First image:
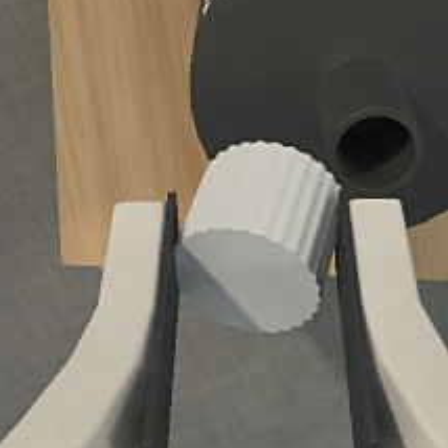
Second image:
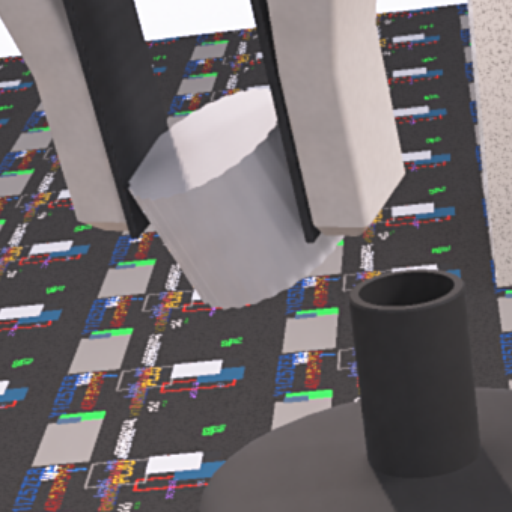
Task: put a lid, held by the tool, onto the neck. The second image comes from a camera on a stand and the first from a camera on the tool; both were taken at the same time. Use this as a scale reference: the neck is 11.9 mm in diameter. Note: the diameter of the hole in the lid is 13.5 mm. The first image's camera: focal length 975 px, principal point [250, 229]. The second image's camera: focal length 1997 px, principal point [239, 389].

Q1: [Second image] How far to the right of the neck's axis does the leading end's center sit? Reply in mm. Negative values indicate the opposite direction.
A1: -13
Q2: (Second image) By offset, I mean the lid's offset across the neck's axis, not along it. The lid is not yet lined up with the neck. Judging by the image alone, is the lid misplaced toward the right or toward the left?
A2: Toward the left
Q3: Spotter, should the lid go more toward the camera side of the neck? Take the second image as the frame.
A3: Yes
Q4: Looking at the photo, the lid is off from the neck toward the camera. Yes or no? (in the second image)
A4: No
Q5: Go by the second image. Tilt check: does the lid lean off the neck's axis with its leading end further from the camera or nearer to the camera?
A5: further
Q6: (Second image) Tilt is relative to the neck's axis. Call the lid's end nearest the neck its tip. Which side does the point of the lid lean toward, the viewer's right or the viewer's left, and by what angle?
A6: The viewer's right, 22°
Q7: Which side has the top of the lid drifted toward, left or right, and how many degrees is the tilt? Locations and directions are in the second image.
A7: Left, 22°
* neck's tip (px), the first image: [375, 152]
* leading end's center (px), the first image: [273, 196]
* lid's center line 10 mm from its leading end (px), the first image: [252, 256]
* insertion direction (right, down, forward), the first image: [0.00, -0.48, 0.88]
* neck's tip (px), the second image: [406, 288]
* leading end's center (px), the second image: [273, 252]
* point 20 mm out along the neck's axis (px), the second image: [385, 97]
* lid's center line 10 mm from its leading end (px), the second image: [225, 175]
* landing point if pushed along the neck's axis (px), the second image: [279, 296]
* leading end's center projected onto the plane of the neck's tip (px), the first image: [272, 179]
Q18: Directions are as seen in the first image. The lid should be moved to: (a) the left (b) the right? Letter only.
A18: b
